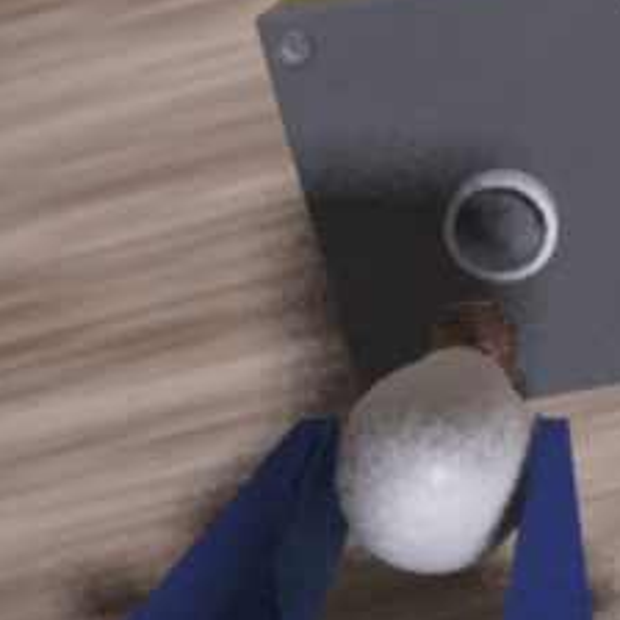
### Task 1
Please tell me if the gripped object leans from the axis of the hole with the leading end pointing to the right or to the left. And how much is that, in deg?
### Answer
Right, 1°
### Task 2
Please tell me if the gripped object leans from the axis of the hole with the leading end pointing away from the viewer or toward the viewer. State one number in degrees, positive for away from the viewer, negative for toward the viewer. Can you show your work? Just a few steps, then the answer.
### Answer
If it were straight, the gripped object would be seen about 29° from end-on
It's seen about 31° from end-on
Its rear end leans 31 - 29 = 2° away from the viewer, so its leading end points toward the viewer
Answer: -2
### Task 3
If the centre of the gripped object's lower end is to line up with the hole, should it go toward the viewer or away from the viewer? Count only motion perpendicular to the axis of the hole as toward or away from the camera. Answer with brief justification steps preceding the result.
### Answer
Leading end at x=475, y=340, hole at x=500, y=230
Gap along the axis ≈ 17.5 mm
Pushed straight in, it lands at x=487, y=288
Its miss has a component of 59.3 px away from the viewer
Scale that way ≈ 5.67 px/mm
Offset = 59.3 / 5.67 = 10.5 mm
Answer: Toward
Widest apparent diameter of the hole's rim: 94 px
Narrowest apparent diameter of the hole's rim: 86 px
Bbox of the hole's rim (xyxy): [453, 186, 547, 273]
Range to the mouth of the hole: 18.8 cm
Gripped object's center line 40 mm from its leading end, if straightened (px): x=433, y=509
